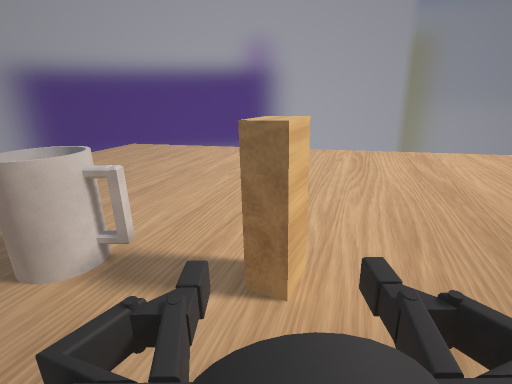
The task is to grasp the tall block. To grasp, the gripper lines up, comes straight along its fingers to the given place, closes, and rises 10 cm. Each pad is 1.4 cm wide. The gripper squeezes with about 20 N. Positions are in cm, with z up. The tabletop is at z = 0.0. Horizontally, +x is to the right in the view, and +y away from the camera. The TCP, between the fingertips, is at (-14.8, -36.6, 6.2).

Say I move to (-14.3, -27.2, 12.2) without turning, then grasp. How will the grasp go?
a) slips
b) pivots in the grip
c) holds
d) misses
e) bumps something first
c

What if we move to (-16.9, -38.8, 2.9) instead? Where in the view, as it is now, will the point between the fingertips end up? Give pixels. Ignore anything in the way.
(235, 379)

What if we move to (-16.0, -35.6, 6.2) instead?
(255, 264)

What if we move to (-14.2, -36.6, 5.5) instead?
(296, 288)
